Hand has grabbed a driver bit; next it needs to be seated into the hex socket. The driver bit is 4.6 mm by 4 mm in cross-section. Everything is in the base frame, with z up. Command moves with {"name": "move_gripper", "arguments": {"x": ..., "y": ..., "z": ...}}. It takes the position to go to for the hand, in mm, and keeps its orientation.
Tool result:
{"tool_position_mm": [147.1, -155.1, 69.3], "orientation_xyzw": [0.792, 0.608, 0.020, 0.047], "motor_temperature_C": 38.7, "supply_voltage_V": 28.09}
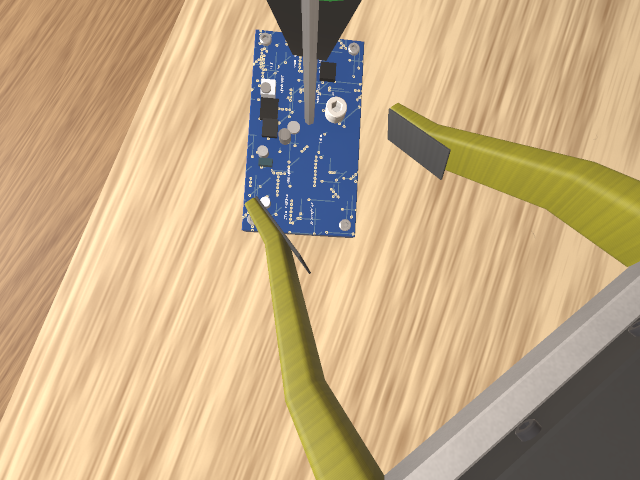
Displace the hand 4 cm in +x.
{"name": "move_gripper", "arguments": {"x": 187.1, "y": -155.1, "z": 69.3}}
